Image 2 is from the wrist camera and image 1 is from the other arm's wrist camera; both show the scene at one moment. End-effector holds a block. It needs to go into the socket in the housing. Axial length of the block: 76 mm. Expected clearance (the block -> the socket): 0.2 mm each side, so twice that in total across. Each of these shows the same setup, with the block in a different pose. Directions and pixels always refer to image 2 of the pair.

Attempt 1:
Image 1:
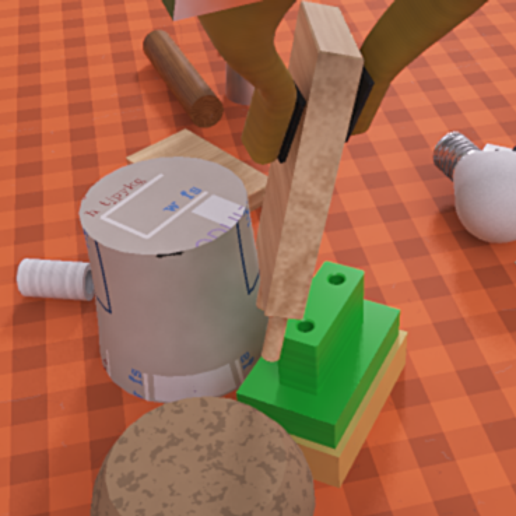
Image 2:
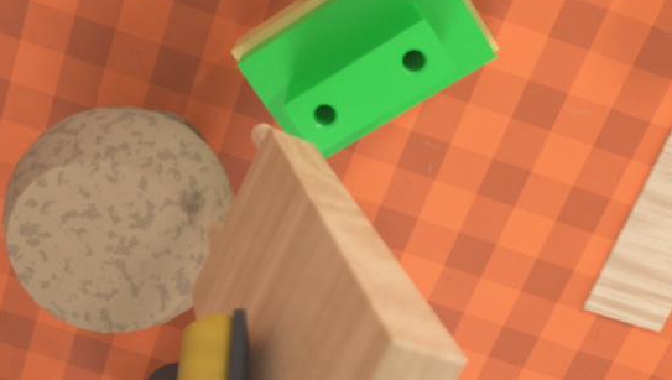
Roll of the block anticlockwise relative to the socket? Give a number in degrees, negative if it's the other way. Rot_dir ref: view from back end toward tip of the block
+31
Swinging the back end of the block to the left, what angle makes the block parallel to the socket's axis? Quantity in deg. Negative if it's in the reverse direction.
+16
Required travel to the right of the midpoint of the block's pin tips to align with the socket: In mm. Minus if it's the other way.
+24
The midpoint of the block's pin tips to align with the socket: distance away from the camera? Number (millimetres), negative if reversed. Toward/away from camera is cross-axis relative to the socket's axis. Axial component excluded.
-18
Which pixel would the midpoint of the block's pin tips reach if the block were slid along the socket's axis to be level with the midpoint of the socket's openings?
(246, 155)

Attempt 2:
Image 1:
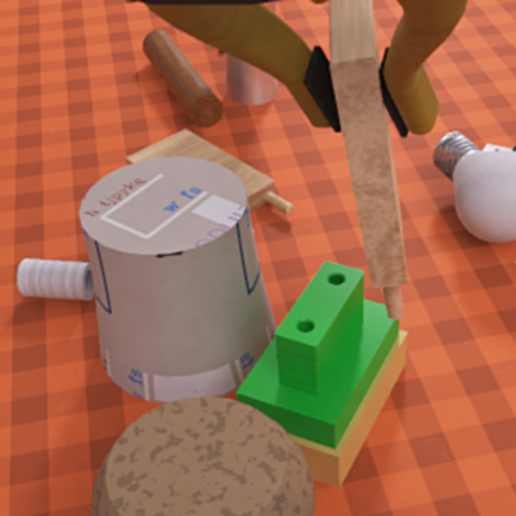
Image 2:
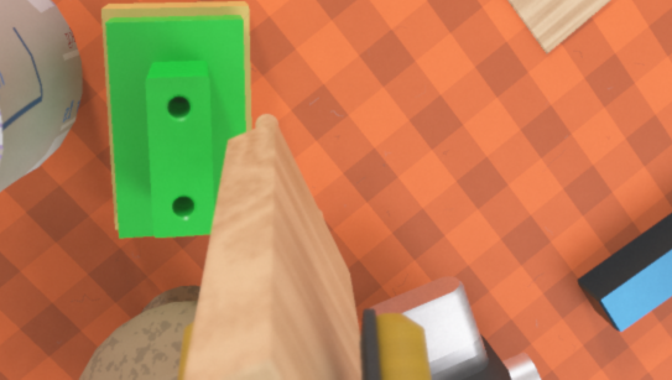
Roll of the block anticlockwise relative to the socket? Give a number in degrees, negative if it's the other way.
+24
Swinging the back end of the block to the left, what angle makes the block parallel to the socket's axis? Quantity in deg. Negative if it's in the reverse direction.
-8
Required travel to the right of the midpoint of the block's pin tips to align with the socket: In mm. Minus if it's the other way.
-21
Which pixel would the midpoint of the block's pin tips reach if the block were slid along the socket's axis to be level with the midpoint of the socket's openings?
(282, 152)

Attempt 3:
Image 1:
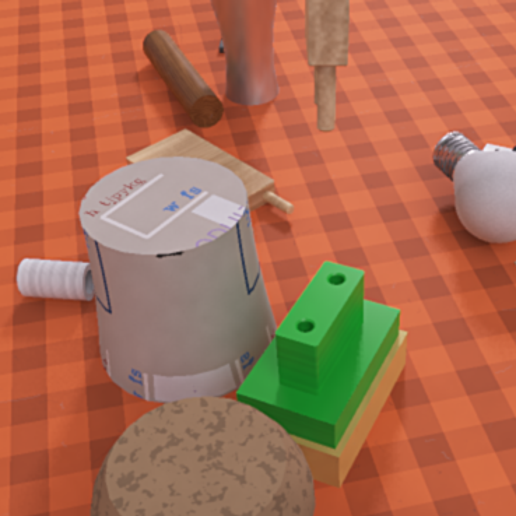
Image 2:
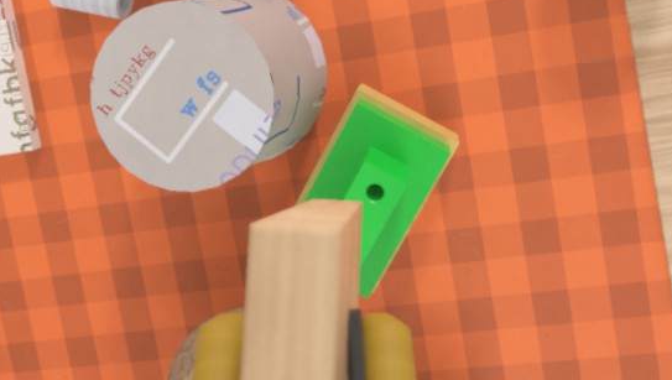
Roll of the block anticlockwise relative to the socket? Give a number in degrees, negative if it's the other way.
+26
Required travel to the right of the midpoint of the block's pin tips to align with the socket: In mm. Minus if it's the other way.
0
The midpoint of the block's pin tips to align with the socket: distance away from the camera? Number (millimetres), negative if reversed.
+7
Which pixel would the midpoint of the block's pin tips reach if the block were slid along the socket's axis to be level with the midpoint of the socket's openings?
(364, 202)

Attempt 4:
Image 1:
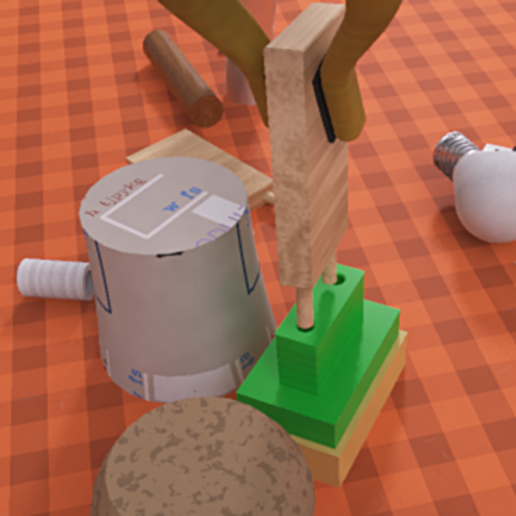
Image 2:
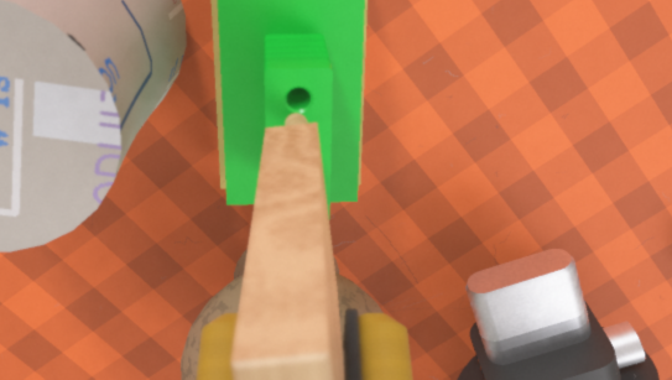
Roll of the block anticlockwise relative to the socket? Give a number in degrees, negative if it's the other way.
+7
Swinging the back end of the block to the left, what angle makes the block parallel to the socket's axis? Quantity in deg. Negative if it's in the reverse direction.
-3
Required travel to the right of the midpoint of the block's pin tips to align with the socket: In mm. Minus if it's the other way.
0
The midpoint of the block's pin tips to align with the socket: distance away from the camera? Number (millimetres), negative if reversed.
-4
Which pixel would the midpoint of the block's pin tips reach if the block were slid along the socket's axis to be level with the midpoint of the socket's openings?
(302, 166)
